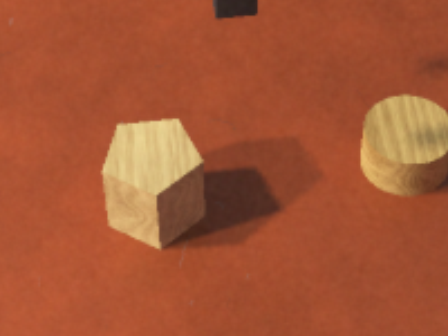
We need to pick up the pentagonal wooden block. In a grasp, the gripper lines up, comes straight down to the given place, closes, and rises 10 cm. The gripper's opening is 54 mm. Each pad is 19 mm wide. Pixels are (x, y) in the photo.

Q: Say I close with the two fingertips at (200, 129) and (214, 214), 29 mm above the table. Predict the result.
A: It slips out as the fingers close.
